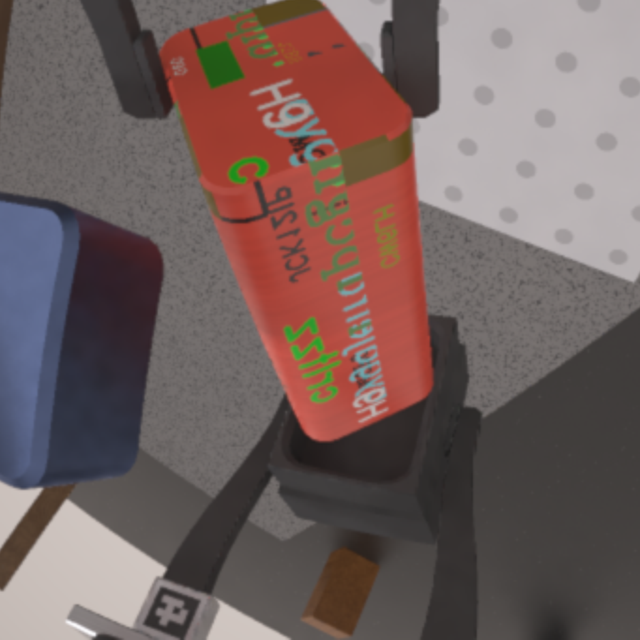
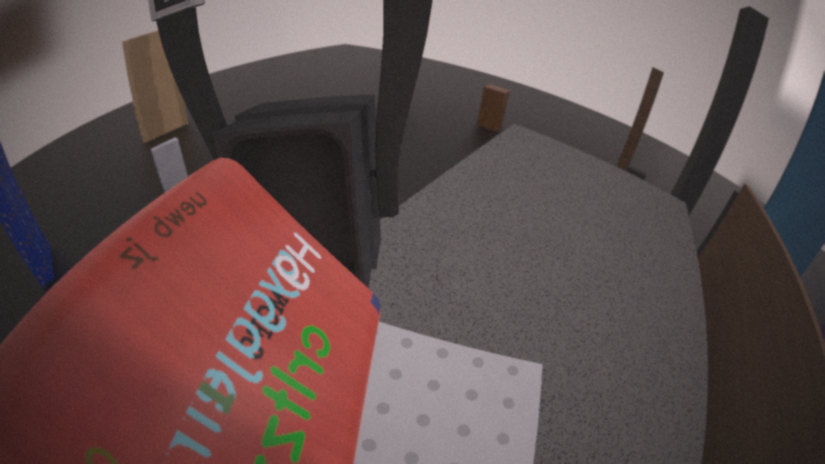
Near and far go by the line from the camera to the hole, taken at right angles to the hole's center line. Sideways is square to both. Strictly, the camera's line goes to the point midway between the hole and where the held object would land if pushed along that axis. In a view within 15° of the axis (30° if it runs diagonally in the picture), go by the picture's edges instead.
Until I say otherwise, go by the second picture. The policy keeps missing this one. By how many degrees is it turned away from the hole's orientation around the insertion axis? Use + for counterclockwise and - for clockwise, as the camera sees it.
39.7°
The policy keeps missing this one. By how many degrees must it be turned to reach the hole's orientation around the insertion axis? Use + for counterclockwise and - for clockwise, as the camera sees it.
-39.7°
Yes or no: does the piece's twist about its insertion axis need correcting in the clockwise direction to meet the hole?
Yes
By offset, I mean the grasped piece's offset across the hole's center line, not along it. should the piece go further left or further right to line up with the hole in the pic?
further left
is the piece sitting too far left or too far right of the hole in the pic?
too far right
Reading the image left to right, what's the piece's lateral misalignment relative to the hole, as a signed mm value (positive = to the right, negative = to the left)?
+0.9 mm
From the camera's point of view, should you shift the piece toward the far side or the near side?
The far side
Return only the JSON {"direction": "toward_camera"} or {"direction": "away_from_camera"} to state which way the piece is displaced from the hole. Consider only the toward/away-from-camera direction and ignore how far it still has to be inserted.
{"direction": "toward_camera"}
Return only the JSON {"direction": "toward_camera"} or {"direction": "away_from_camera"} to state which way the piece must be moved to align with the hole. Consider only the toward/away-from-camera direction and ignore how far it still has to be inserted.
{"direction": "away_from_camera"}
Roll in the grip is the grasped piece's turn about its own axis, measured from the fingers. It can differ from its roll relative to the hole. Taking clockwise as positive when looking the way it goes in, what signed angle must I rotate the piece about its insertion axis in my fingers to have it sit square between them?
30.6°
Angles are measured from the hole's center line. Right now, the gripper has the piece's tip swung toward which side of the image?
Right
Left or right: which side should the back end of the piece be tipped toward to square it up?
Right
